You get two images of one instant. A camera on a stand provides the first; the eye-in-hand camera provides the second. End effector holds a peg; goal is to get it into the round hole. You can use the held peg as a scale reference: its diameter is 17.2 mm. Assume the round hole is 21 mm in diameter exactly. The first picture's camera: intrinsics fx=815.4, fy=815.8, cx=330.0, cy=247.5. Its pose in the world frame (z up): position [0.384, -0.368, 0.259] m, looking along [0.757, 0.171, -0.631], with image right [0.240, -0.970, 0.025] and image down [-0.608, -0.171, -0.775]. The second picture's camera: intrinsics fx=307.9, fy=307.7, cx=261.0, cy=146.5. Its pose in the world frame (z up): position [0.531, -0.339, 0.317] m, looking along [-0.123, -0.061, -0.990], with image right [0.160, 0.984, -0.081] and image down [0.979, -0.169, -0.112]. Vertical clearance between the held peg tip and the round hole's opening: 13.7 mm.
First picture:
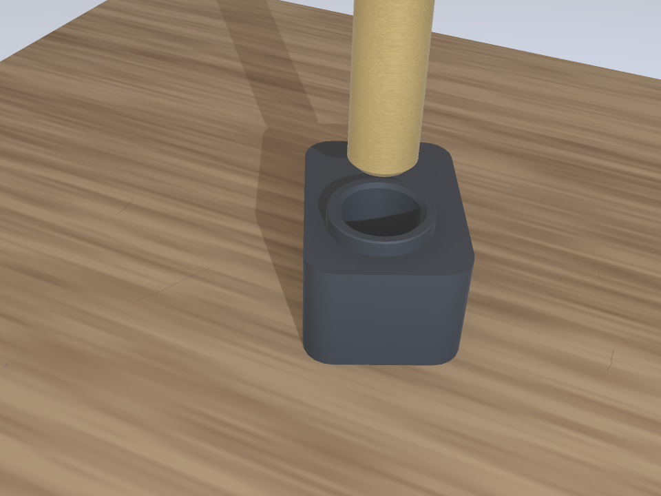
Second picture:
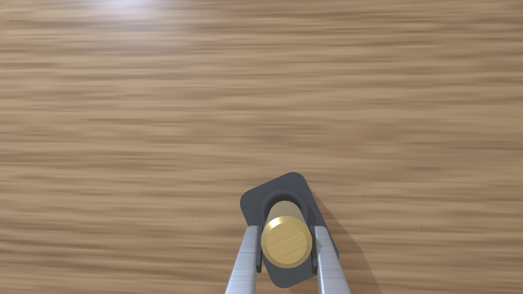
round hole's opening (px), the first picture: (381, 208)
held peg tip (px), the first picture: (382, 162)
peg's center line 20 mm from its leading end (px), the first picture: (387, 87)
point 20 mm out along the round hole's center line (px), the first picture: (386, 140)
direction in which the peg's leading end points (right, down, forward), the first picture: [-0.03, 0.79, 0.61]
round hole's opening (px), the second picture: (284, 214)
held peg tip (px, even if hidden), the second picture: (285, 216)
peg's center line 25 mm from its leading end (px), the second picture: (285, 224)
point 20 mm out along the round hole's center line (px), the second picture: (283, 218)
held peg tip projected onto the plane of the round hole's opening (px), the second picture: (285, 214)
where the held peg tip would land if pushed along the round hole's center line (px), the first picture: (378, 207)

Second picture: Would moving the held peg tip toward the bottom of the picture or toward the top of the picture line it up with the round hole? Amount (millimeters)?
0.1 mm down

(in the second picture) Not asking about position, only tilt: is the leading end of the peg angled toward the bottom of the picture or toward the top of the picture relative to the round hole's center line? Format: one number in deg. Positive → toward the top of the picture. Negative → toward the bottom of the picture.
1

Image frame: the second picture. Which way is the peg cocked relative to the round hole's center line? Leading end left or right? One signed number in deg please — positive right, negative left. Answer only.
-1

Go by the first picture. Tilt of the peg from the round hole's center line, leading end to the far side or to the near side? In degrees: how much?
2 degrees to the near side
